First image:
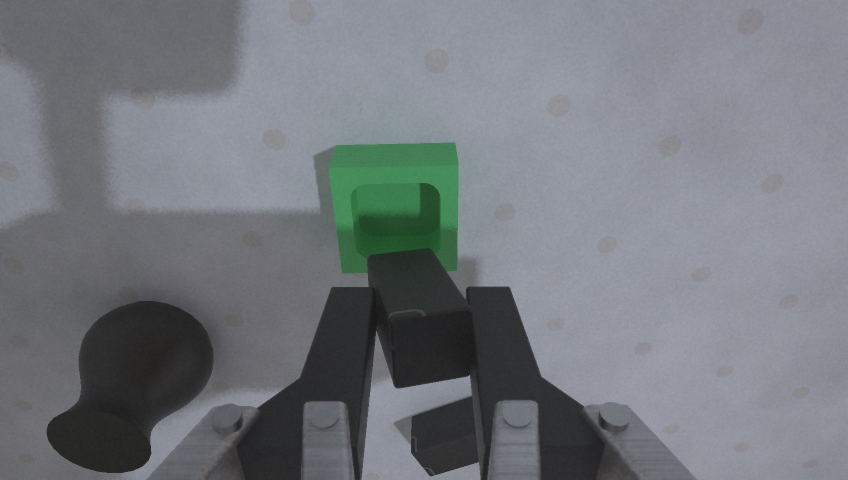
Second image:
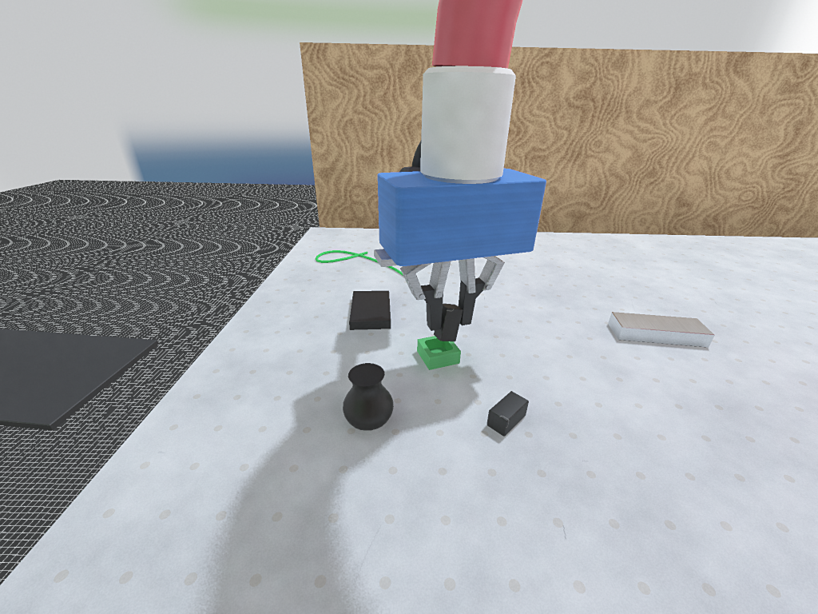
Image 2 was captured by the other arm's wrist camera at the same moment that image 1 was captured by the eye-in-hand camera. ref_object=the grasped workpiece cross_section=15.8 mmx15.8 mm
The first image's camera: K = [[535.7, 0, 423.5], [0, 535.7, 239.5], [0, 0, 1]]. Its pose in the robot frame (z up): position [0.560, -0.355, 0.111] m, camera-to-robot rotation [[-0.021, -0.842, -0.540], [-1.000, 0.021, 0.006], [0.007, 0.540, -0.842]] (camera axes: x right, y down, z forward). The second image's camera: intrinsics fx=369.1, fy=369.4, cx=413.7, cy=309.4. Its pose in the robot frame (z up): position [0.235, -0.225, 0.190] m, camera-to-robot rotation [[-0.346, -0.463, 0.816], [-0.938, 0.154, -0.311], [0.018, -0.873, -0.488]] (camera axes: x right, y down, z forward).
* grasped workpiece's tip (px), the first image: (401, 280)
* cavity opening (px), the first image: (396, 222)
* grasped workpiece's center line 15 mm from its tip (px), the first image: (415, 311)
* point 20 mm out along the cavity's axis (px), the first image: (393, 269)
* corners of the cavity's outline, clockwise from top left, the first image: (348, 184), (440, 182), (440, 257), (356, 259)
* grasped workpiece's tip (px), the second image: (444, 338)
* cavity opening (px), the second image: (438, 345)
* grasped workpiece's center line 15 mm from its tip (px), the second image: (447, 322)
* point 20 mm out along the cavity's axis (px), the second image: (439, 326)
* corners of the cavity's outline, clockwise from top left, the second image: (423, 340), (444, 336), (454, 349), (432, 353)
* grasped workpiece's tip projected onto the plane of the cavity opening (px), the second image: (443, 349)
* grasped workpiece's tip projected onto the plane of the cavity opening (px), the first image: (402, 251)
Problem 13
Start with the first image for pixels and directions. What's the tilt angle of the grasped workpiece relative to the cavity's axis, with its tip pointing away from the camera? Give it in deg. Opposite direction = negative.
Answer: 11
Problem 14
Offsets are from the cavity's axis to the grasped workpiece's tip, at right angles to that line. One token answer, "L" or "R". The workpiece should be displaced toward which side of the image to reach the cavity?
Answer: L
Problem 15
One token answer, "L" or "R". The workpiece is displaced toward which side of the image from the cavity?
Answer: R
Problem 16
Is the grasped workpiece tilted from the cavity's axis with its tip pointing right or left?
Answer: left
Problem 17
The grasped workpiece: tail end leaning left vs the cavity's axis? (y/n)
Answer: no
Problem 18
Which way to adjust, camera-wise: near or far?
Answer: Near.
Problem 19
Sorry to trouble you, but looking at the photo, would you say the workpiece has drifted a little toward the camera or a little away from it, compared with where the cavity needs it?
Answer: away
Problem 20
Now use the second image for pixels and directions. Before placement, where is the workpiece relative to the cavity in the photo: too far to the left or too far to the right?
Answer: It's too far to the right.
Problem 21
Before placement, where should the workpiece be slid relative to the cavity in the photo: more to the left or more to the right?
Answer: It should be slid more to the left.
